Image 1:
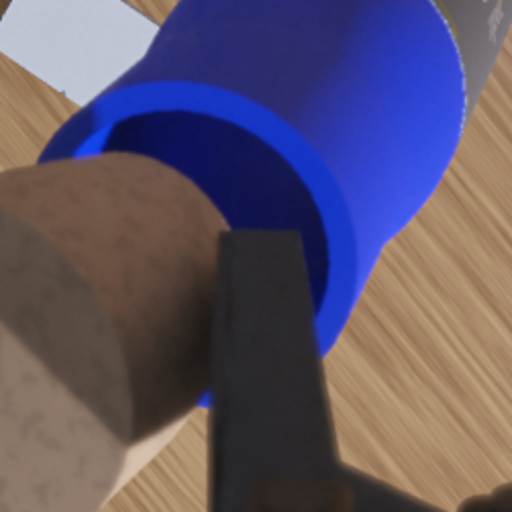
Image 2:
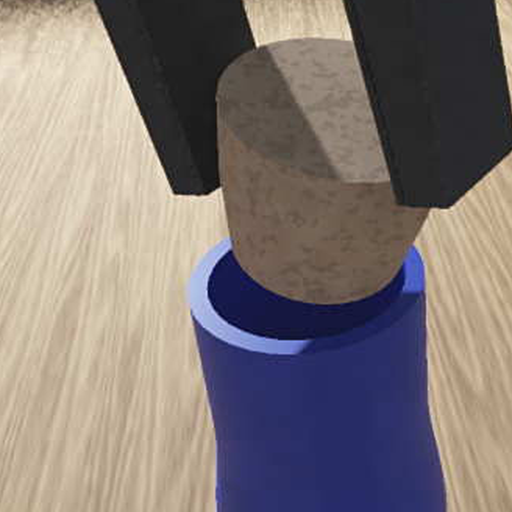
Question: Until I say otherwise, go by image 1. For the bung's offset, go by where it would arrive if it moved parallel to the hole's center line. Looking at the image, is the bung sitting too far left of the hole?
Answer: Yes
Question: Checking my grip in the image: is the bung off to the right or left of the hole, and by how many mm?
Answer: Left, 3.0 mm
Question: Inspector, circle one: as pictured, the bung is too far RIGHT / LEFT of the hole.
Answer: Left
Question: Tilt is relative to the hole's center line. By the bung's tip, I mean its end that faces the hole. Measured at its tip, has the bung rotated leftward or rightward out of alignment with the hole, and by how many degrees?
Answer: Rightward, 15°
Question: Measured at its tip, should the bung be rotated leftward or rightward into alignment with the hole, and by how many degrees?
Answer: Leftward, 15°
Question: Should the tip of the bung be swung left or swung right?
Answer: It should be swung left.
